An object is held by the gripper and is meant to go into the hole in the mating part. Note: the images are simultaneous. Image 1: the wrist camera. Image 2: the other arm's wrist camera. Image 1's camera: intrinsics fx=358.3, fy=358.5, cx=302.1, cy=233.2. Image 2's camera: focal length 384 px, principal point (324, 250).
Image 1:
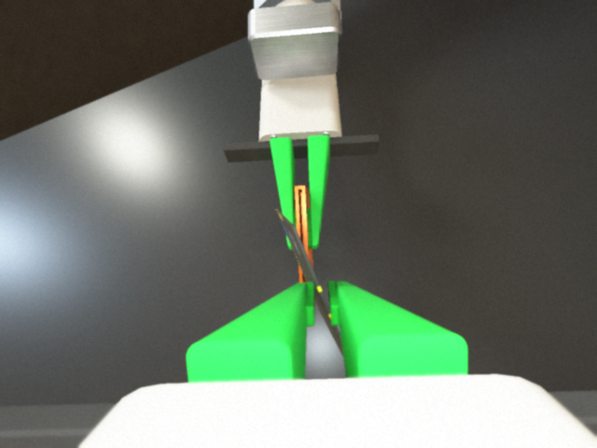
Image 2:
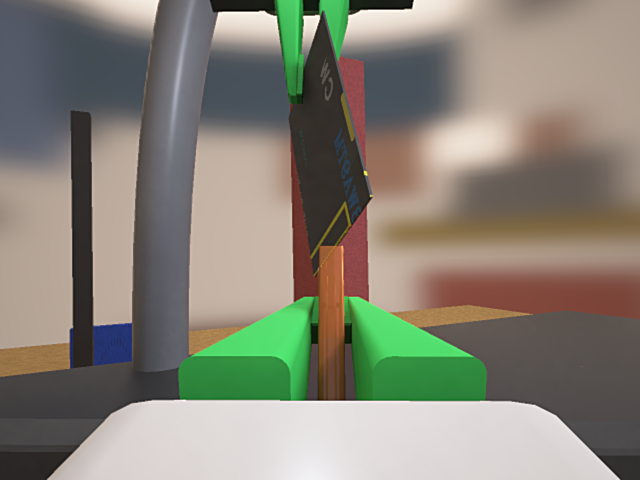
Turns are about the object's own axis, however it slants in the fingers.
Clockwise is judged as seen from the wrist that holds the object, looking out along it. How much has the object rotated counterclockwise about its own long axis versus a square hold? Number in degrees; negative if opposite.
19.6
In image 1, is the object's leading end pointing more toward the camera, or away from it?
Away
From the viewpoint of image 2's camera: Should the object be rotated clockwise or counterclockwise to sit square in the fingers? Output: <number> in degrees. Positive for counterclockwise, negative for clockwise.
19.6
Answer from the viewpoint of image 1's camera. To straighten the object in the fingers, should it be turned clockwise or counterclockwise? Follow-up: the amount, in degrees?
19.6° clockwise
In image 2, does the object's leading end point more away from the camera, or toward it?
Toward
